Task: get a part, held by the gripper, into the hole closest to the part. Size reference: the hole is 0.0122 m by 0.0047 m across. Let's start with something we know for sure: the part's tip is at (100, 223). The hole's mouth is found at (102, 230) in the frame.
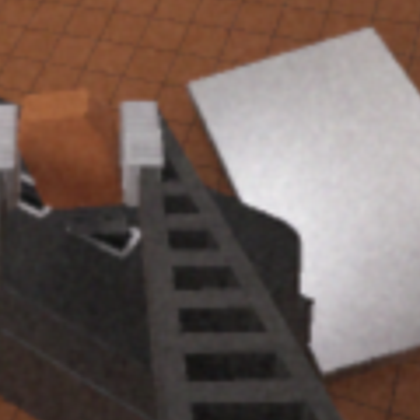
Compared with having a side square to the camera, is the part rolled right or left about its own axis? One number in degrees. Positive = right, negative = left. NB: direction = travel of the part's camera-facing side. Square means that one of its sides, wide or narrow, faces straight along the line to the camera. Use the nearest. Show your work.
Across its bottom, its midline runs from (70, 225) to (131, 222)
Square to the camera, that would run from (71, 234) to (129, 212)
So it's rolled about 21° left
So: -21
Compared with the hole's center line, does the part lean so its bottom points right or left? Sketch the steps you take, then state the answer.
Bottom at (100, 223)
30 mm back along its center line: (64, 129)
If it were straight, that would be at (72, 126)
The difference has a component of 8.9 px left
At about 6.05 px/mm, that's 8.9 / 6.05 = 1.5 mm
Its back end leans asin(1.5 / 30) = 3° that way, so its bottom points right
So: right
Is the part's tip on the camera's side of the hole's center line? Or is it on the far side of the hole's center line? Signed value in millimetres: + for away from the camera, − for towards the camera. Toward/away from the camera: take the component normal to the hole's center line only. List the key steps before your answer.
Bottom at (100, 223), hole at (102, 230)
Gap along the axis ≈ 2.5 mm
Pushed straight in, it lands at (102, 230)
Its miss has a component of 0.2 px towards the camera
Scale that way ≈ 4.33 px/mm
Offset = 0.2 / 4.33 = 0.0 mm
So: 0.0
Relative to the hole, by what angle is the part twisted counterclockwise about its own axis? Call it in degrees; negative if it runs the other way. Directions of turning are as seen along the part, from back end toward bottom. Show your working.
Across its bottom, its midline runs from (70, 225) to (131, 222)
Matched to the hole, that would run from (75, 212) to (126, 236)
So it's rolled about 30° counterclockwise
So: +30
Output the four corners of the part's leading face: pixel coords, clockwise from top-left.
(70, 215), (131, 212), (130, 232), (69, 235)
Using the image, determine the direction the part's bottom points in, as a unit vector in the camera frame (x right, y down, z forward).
[0.25, 0.59, 0.77]
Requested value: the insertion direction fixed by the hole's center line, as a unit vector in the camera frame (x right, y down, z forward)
[0.20, 0.61, 0.77]
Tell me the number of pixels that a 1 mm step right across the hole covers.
5.1
